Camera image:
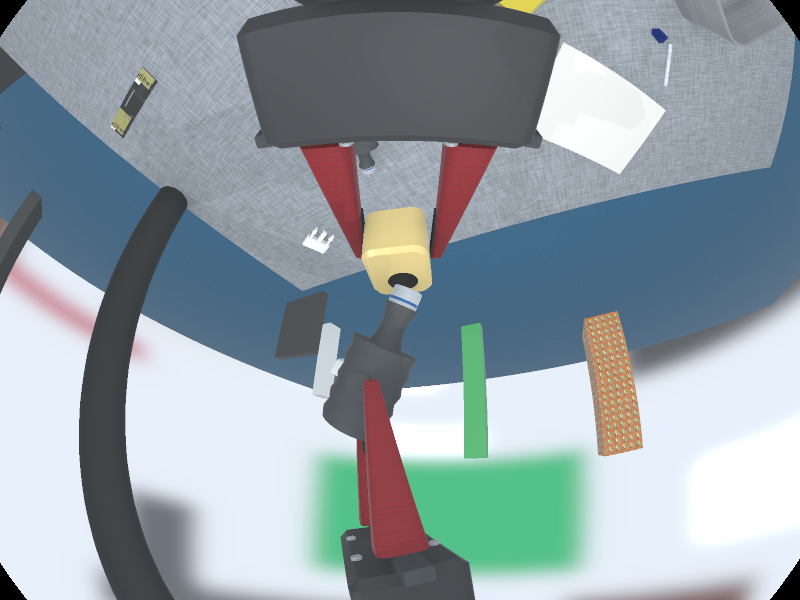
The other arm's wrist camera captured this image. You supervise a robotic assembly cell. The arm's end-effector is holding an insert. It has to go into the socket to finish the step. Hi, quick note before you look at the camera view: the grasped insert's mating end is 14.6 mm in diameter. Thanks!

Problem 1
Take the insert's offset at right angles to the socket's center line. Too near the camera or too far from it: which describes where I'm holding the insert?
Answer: Too far from it.
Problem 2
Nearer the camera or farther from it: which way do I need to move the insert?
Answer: Nearer the camera.
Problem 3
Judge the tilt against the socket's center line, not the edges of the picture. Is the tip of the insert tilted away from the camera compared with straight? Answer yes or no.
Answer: no
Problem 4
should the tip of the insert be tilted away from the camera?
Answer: yes
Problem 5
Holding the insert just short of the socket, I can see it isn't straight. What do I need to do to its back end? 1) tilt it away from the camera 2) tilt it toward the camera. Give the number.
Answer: 2
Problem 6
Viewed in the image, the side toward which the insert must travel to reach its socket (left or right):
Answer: Left
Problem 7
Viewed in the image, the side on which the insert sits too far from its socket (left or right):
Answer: Right
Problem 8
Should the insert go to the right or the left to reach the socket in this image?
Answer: The left
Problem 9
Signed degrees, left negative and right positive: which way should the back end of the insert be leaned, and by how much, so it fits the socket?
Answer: +24°
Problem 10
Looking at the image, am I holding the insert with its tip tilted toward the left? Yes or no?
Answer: No
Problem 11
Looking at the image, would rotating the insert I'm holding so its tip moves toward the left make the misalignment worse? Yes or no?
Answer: No
